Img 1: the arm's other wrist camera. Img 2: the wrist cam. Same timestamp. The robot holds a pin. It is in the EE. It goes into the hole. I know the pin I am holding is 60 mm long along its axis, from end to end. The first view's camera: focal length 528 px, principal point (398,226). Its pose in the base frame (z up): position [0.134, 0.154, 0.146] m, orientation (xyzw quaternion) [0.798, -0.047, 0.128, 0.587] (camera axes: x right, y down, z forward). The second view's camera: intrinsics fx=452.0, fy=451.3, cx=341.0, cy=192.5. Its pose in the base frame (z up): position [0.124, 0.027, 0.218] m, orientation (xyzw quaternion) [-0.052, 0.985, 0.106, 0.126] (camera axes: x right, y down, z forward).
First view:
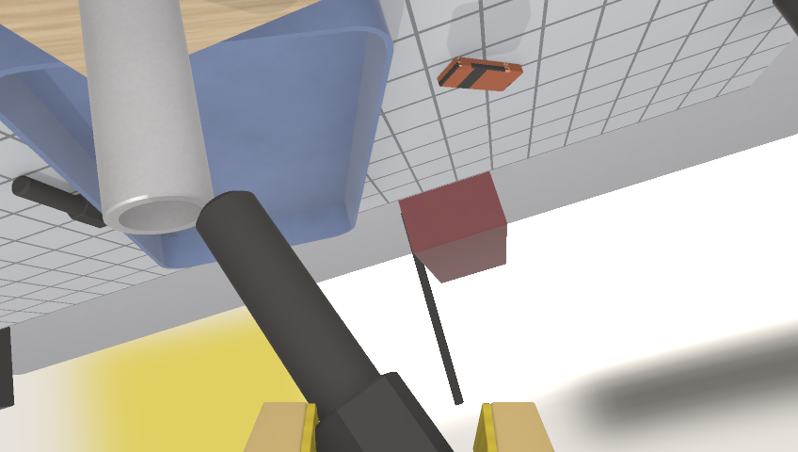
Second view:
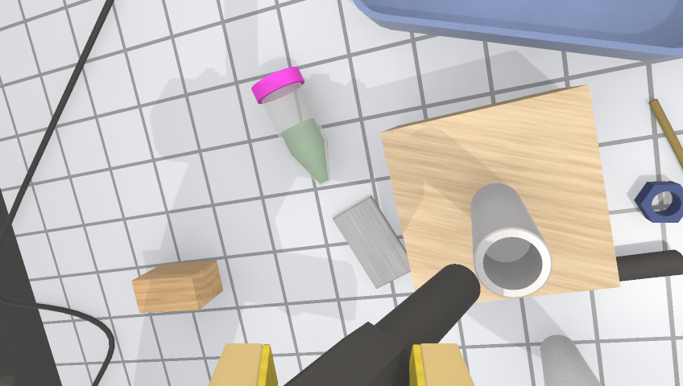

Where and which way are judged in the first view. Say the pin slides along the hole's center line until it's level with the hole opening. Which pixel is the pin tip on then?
(219,190)
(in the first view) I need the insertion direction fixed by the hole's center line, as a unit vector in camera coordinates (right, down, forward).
[-0.26, -0.93, 0.28]
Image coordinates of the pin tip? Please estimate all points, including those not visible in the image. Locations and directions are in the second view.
(460,282)
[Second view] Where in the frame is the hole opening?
(512,263)
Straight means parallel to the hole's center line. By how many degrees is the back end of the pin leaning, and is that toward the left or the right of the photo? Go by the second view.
21.8°, toward the left.
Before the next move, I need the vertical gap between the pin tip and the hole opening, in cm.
0.3
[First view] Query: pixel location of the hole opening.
(162,216)
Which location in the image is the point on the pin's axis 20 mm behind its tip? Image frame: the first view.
(288,304)
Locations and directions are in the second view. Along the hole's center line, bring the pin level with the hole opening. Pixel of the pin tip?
(460,278)
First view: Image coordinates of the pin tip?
(222,207)
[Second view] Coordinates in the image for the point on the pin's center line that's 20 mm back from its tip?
(423,318)
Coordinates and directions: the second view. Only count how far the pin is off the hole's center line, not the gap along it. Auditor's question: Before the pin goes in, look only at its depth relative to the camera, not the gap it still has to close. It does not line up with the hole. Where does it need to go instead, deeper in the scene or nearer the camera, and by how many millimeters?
Nearer the camera, 3 mm
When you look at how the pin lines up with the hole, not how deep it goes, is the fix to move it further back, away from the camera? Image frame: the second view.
No
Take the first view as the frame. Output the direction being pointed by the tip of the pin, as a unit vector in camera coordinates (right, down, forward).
[-0.59, -0.75, 0.29]
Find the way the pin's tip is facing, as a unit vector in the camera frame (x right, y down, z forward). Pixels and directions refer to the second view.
[0.59, -0.22, 0.77]
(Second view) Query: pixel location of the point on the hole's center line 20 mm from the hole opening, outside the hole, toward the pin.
(522,298)
